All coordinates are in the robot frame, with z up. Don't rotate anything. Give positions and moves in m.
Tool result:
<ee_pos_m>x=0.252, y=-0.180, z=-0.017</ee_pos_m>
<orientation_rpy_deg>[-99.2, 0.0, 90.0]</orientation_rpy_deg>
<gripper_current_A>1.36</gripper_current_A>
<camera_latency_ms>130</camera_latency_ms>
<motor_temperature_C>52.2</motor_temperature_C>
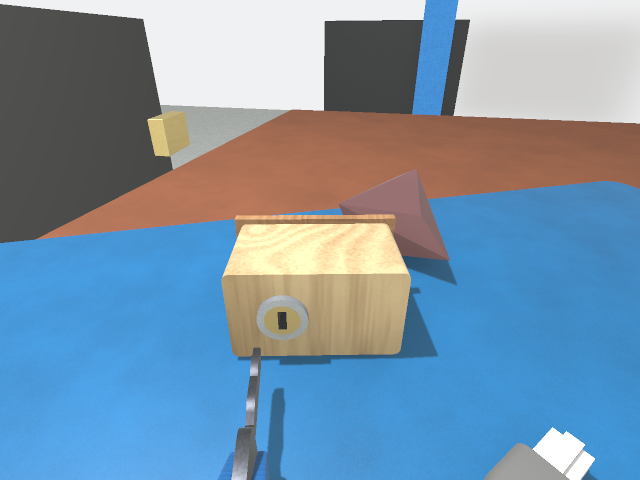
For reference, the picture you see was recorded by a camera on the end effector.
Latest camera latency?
130 ms
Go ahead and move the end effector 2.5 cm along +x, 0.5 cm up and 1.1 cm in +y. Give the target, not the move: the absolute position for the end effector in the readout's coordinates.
x=0.277, y=-0.169, z=-0.012
